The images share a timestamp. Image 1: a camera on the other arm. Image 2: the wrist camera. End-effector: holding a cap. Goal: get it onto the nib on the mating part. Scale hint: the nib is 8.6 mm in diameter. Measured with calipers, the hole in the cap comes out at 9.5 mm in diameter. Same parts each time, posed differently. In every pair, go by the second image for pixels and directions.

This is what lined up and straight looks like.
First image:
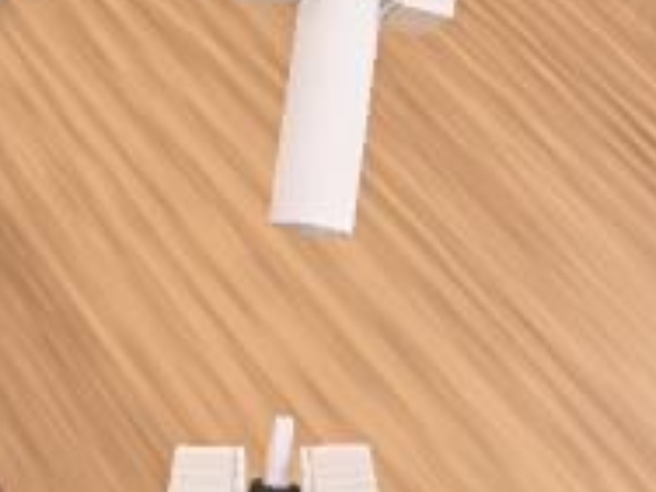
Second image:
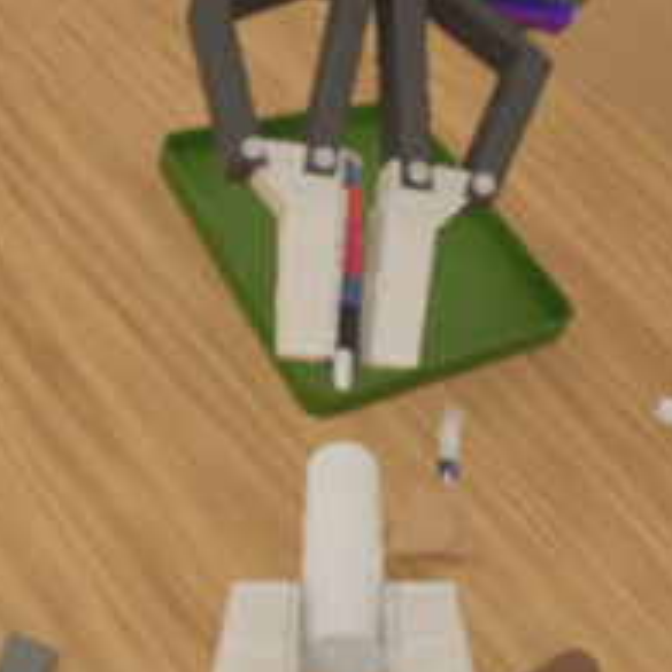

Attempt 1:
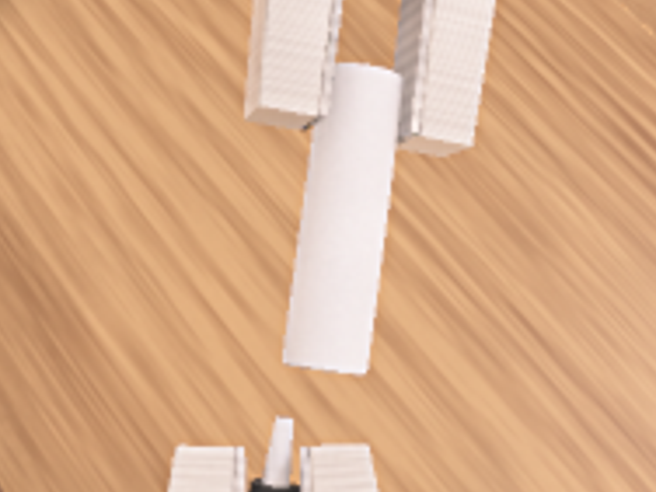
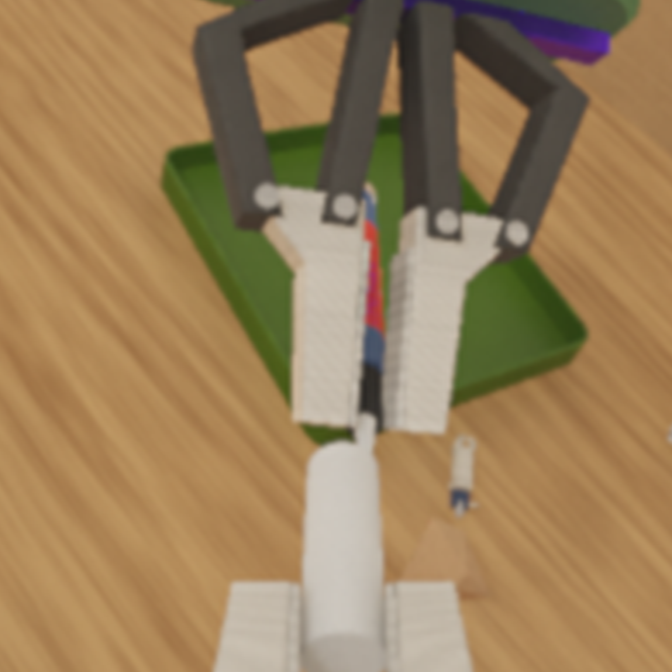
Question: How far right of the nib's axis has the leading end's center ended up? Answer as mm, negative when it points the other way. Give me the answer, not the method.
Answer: -4.2
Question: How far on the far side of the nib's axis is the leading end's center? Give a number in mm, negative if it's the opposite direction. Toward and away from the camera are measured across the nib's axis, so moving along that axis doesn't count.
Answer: -2.8
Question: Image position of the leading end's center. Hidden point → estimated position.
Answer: (342, 469)
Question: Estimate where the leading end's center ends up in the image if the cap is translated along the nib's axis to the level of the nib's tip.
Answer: (342, 442)
